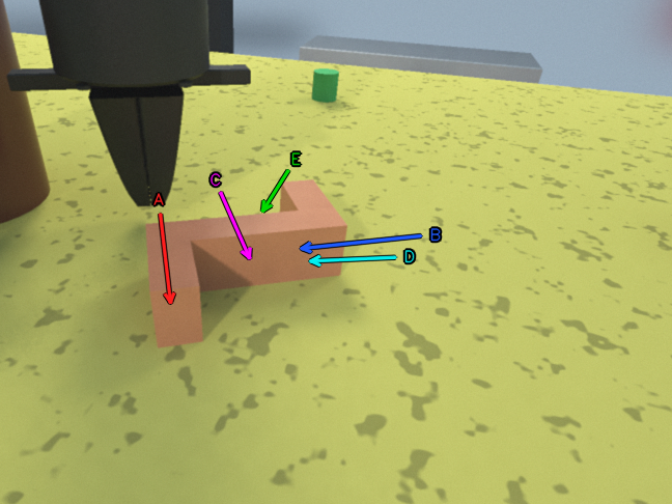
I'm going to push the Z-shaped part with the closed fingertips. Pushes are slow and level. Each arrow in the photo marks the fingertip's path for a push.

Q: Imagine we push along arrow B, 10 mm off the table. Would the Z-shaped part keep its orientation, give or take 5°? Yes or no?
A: Yes
